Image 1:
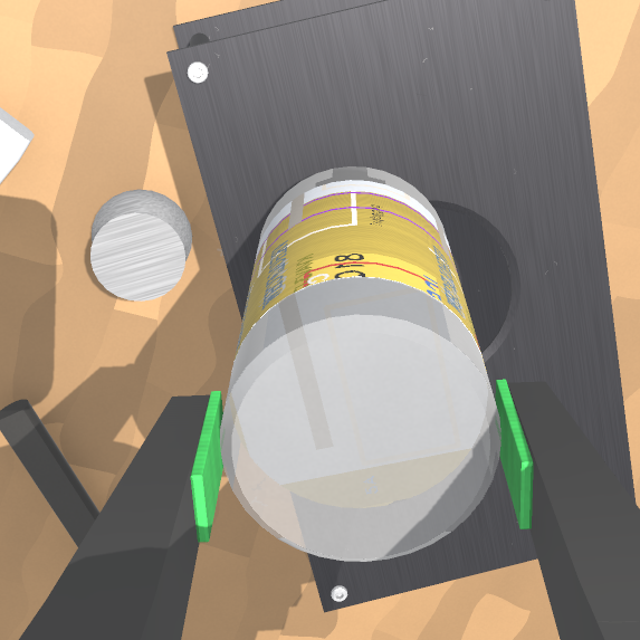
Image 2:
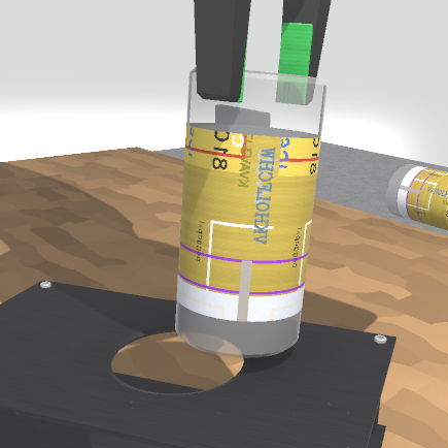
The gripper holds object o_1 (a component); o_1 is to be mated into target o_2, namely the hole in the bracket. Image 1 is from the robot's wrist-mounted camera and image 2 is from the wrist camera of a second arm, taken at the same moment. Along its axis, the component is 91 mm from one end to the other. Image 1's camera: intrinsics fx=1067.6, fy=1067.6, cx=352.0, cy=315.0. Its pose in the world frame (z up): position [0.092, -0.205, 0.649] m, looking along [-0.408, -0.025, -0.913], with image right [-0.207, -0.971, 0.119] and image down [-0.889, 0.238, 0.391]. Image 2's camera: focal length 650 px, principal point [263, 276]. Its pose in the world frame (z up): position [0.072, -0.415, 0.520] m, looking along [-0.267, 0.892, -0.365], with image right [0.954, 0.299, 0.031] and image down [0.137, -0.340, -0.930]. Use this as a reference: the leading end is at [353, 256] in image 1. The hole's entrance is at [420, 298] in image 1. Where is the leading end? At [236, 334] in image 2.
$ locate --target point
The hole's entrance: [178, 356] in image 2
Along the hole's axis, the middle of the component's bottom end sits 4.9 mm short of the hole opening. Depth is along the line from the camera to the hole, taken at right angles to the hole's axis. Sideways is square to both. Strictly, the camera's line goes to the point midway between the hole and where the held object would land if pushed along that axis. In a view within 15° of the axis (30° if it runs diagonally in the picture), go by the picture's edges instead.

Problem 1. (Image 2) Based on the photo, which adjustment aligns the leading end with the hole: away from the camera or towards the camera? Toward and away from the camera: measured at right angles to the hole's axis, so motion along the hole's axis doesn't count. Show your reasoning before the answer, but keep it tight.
Image 2: leading end at [236, 334], hole at [178, 356]
Image 1: leading end at [353, 256], hole at [420, 298]
Let g be the gap along the axis, d the offset away from image 2's camera, and s the offset to the right in image 2
s ≈ 20.9 mm
In image 2 it looks 7.1 mm out along the axis: 0.88 g + 0.48 d - 0.02 s = 7.1
In image 1 it looks -10.2 mm across the axis (right is positive): -0.99 d - 0.16 s = -10.2
Solving: g = 4.8 mm, d = 6.9 mm
So: Towards
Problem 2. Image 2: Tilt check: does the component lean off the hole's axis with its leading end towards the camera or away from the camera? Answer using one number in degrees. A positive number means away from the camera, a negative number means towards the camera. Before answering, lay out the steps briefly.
Leading end at [236, 334]
50 mm back along its center line: [248, 198]
If it were straight, that would be at [239, 200]
The difference has a component of 3.2 px away from the camera
At about 0.78 px/mm, that's 3.2 / 0.78 = 4.1 mm
Its rear end leans asin(4.1 / 50) = 5° that way, so its leading end points towards the camera
So: -5
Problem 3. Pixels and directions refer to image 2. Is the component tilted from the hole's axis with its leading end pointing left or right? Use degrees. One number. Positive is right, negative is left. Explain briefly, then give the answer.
Leading end at [236, 334]
50 mm back along its center line: [248, 198]
If it were straight, that would be at [239, 200]
The difference has a component of 9.8 px right
At about 2.95 px/mm, that's 9.8 / 2.95 = 3.3 mm
Its rear end leans asin(3.3 / 50) = 4° that way, so its leading end points left
So: -4
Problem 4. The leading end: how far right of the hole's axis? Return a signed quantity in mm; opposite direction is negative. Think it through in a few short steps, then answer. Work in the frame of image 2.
Leading end at [236, 334], hole at [178, 356]
Gap along the axis ≈ 4.9 mm
Pushed straight in, it lands at [236, 347]
Its miss has a component of 58.2 px right
Scale that way ≈ 2.79 px/mm
Offset = 58.2 / 2.79 = 20.9 mm
So: +20.9
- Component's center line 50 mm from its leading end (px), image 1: [356, 343]
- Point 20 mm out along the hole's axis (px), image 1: [436, 331]
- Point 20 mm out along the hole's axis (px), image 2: [177, 304]
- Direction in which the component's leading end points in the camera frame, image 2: [-0.09, 0.96, 0.28]
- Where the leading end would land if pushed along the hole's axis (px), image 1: [350, 249]
